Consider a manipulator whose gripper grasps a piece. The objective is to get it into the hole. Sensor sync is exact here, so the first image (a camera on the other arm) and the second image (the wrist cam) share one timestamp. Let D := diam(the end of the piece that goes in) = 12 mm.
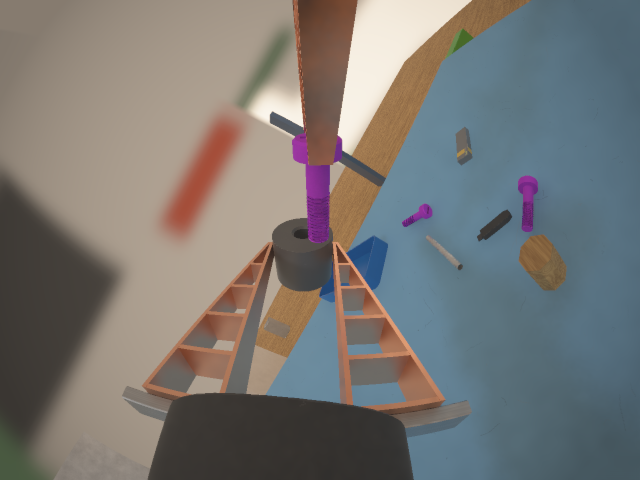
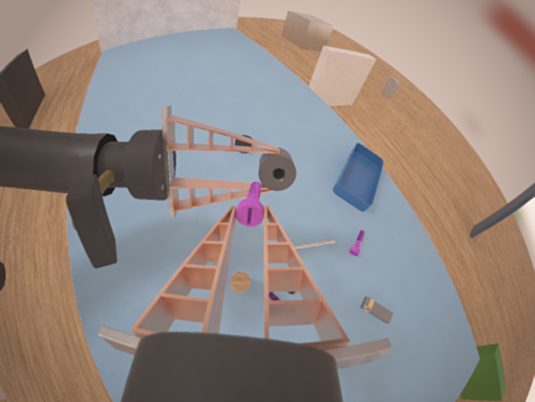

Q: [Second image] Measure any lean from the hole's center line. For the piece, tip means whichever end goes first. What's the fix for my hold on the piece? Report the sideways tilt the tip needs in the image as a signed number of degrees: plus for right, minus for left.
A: -3°
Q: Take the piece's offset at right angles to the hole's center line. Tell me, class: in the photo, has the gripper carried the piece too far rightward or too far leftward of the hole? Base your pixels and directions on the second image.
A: It has carried it too far leftward.
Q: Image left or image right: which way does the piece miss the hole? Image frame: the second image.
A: Image left
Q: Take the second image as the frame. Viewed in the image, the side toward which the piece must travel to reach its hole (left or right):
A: Right
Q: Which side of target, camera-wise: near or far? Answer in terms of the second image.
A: Far.
